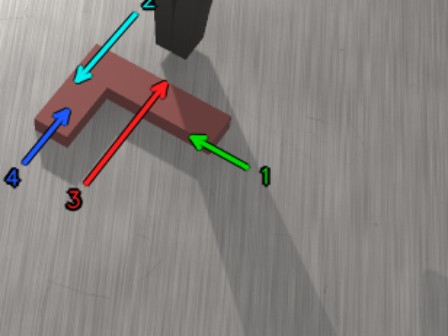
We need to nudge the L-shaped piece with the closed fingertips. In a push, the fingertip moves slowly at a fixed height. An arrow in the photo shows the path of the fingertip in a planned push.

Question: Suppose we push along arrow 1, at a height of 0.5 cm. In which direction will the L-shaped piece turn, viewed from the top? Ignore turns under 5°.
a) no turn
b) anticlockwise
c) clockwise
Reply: a
